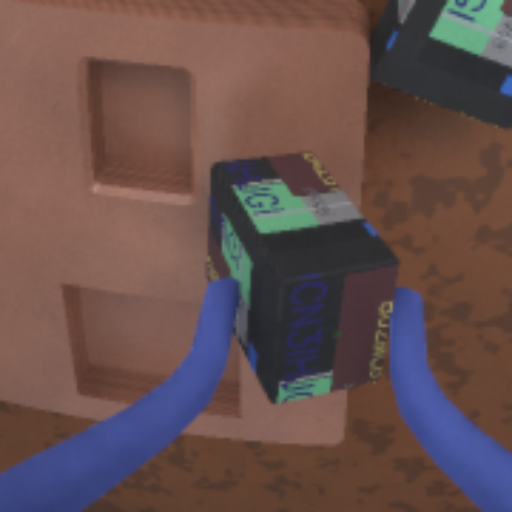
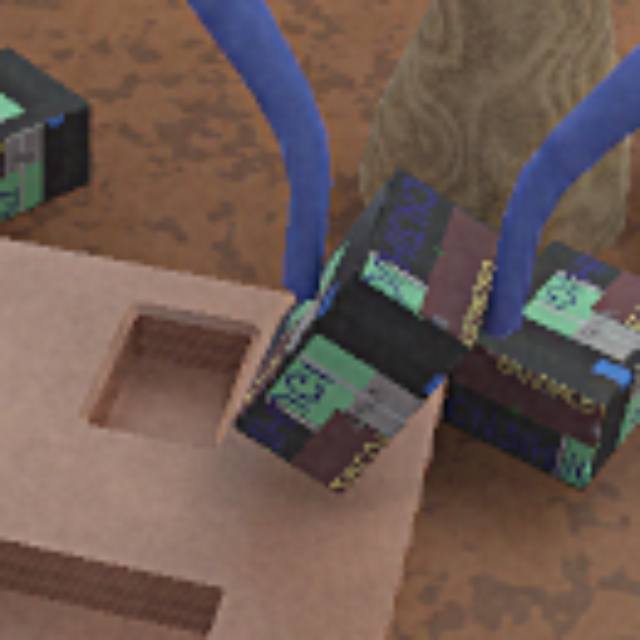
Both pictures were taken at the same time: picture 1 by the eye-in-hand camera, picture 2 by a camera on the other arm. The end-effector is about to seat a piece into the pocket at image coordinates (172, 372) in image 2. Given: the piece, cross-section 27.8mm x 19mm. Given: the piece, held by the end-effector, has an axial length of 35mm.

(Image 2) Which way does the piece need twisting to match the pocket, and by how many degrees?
Counterclockwise, 3°

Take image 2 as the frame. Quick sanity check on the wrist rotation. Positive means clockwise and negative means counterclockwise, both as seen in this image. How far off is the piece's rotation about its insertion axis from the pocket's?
3°

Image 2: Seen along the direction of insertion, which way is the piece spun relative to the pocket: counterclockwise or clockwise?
It's spun clockwise.

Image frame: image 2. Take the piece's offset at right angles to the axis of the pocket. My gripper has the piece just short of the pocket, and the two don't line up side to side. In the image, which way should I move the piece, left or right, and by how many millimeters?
Left, 21.4 mm

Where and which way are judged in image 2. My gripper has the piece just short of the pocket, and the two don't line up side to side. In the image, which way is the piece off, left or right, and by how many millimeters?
Right, 21.4 mm

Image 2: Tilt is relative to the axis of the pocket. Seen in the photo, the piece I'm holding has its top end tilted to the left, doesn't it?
No

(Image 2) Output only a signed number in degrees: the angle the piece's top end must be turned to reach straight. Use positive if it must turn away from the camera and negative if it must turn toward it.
4

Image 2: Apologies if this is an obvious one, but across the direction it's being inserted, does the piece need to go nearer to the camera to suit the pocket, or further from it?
further

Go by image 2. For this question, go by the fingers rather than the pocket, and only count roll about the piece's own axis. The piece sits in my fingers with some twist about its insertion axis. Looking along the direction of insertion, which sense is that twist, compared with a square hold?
Clockwise
